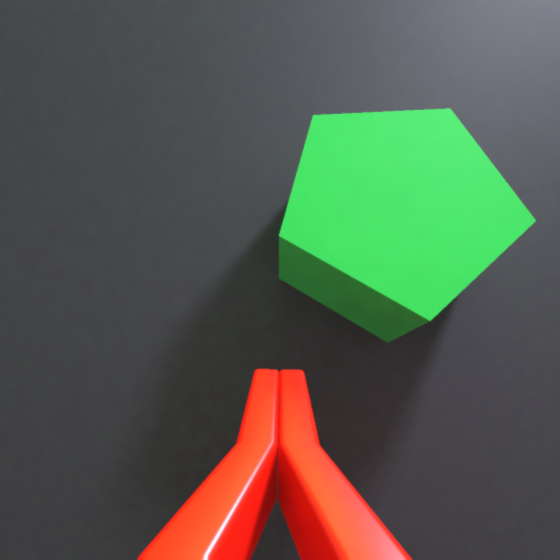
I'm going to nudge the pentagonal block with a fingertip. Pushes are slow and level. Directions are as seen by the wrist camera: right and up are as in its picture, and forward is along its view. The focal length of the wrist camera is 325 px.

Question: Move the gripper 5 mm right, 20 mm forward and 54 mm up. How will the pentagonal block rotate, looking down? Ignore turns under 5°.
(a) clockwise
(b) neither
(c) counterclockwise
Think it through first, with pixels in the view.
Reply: The push goes from (278, 398) to (294, 214).
In the view, it goes mostly up.
The center of mass is at (383, 221).
The push's line passes left of the center of mass.
Pushing up, left of the center of mass, turns it clockwise.
Answer: a
